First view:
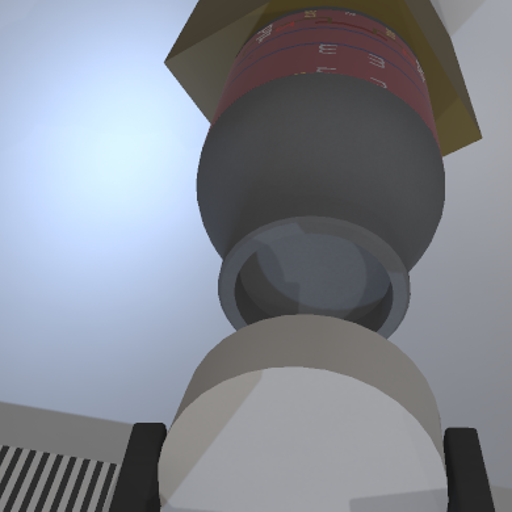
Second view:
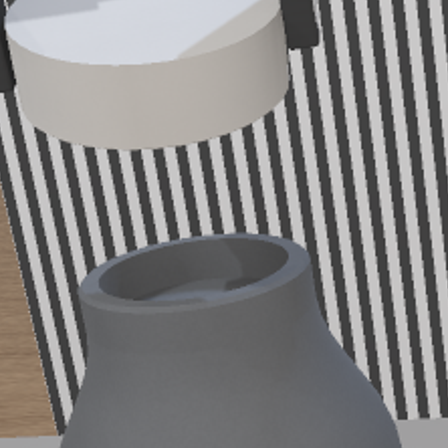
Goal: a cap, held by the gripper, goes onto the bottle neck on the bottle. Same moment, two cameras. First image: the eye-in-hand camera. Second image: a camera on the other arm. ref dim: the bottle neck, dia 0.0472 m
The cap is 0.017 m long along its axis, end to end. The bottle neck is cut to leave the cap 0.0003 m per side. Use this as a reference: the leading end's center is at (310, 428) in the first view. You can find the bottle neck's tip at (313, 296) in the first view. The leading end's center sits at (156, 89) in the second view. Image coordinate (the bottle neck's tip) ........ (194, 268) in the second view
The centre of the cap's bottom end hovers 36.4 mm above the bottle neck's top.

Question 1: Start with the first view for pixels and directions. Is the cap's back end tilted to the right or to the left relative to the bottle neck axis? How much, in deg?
3 deg left
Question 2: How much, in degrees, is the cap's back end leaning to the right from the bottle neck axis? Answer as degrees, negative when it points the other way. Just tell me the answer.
-3
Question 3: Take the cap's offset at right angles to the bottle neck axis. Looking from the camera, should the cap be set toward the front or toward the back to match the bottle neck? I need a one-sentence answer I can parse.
It should be set toward the front.
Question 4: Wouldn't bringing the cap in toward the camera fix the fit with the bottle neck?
Yes
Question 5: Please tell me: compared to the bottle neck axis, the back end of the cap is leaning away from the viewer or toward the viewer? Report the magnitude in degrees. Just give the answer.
13 deg toward
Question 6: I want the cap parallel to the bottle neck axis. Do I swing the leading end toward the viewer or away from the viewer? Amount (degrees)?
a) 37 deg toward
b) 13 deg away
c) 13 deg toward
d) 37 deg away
c
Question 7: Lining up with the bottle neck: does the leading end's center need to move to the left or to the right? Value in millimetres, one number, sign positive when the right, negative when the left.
-1.1
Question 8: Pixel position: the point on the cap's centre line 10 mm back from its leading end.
(304, 465)
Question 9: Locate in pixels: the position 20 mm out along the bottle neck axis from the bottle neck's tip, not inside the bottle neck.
(309, 360)
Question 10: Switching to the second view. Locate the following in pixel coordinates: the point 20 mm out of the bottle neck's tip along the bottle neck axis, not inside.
(176, 172)
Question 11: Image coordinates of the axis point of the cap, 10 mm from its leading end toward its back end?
(149, 40)
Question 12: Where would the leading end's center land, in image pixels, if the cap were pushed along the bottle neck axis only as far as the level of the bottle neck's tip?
(189, 267)
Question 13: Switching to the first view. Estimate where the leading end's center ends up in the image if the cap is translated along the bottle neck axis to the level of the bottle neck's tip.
(318, 299)
